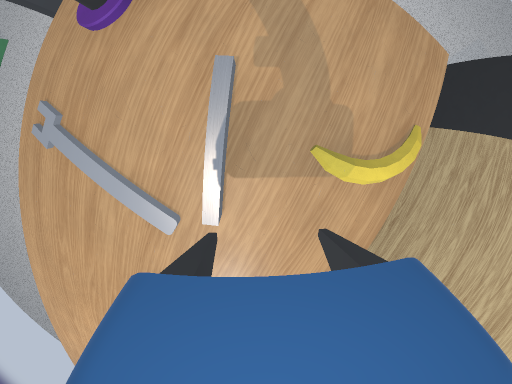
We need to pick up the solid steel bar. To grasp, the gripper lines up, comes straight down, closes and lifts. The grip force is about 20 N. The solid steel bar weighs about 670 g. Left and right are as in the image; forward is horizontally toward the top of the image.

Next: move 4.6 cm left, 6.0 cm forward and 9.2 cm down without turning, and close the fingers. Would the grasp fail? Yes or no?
No
